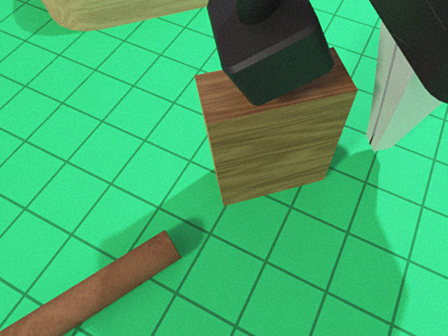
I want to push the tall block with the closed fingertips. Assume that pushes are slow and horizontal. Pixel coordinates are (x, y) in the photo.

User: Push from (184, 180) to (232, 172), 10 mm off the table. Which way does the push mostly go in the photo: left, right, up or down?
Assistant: right

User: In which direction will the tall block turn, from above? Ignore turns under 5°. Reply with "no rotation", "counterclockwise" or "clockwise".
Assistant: no rotation
